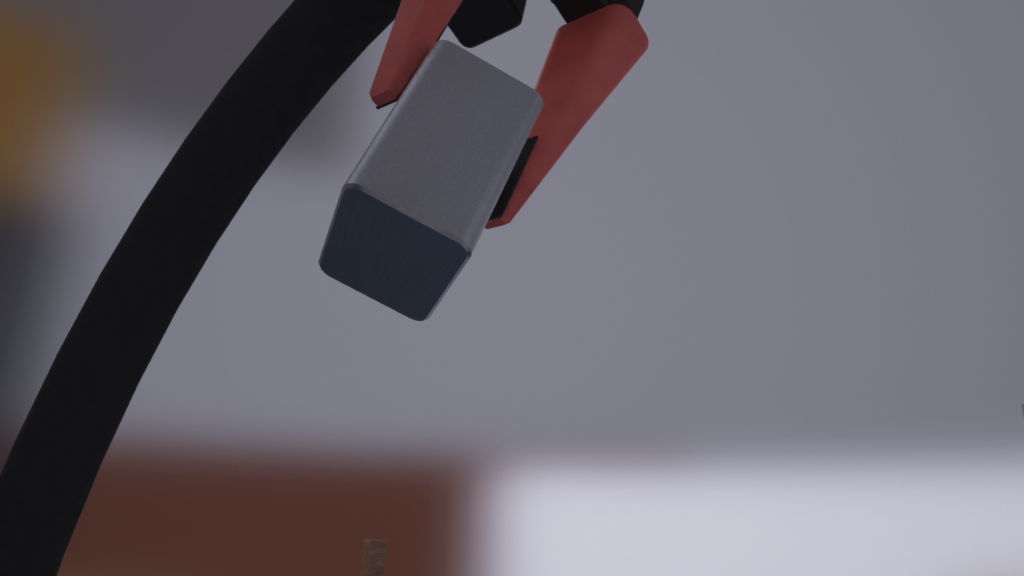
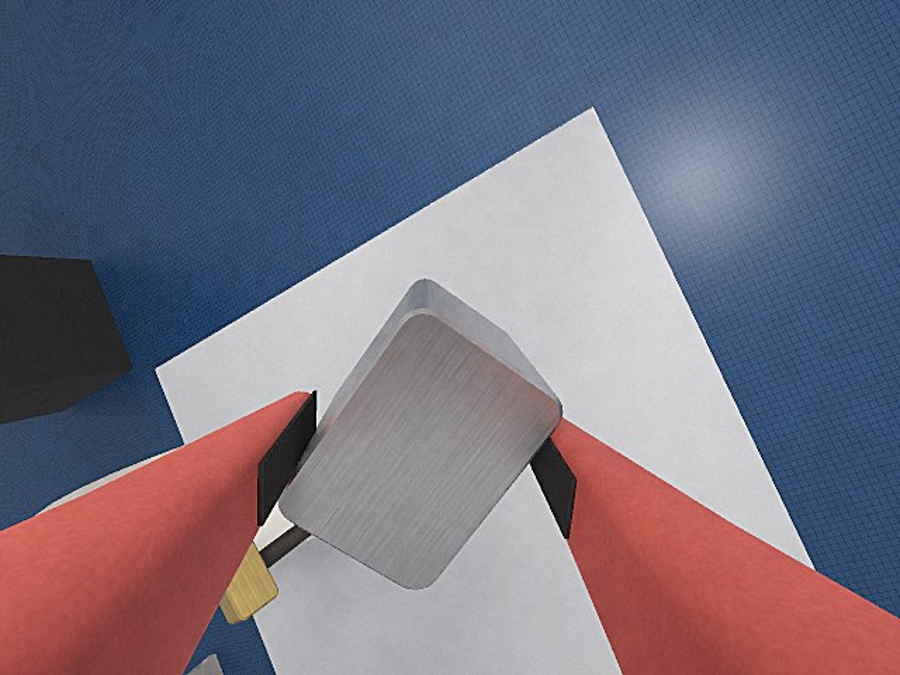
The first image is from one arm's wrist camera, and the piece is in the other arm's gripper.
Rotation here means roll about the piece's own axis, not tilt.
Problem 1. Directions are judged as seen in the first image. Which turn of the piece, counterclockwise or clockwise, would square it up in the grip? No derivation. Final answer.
Clockwise
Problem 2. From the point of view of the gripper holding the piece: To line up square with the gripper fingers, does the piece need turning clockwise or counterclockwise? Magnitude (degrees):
Counterclockwise, 31°
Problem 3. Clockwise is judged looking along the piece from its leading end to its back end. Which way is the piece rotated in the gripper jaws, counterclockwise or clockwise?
Counterclockwise
